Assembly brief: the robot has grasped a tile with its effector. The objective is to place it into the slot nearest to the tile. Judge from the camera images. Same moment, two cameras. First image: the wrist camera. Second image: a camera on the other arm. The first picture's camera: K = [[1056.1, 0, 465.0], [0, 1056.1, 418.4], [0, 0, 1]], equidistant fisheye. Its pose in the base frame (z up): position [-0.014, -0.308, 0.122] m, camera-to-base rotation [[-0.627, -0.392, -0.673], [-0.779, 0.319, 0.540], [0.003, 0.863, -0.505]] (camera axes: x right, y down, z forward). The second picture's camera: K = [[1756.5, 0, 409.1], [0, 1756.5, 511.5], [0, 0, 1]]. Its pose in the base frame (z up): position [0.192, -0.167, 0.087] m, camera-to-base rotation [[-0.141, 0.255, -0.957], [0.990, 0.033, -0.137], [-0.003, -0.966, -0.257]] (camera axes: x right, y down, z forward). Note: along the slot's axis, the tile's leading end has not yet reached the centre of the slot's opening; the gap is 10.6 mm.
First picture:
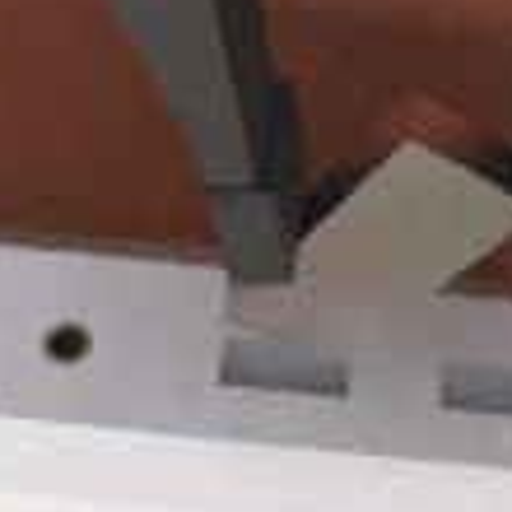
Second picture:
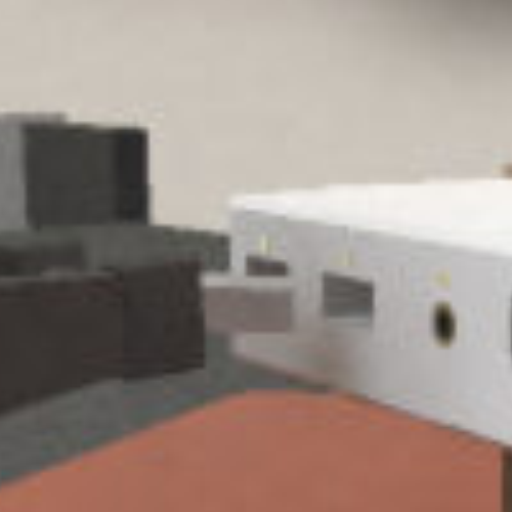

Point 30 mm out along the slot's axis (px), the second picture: (177, 315)
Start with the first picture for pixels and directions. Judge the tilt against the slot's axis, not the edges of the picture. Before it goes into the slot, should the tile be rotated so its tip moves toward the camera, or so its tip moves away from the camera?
It should be rotated so its tip moves toward the camera.
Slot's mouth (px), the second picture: (347, 300)
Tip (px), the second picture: (292, 304)
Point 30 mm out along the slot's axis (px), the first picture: (305, 218)
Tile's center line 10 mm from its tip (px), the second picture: (229, 302)
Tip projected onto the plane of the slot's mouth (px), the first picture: (277, 367)
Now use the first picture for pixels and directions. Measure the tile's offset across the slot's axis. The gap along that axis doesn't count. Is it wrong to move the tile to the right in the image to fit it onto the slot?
No
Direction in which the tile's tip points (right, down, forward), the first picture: [-0.61, 0.36, 0.71]
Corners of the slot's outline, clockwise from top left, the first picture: (224, 334), (352, 348), (348, 398), (217, 384)
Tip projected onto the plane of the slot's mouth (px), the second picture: (350, 299)
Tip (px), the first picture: (282, 321)
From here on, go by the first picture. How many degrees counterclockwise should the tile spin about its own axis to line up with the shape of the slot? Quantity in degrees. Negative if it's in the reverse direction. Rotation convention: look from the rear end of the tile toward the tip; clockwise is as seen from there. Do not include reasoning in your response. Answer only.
0
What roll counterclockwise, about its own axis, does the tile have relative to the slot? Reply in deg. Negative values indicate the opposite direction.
0
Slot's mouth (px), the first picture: (285, 366)
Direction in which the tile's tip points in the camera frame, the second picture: [0.99, 0.02, 0.10]
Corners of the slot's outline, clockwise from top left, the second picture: (322, 271), (373, 282), (374, 331), (322, 318)
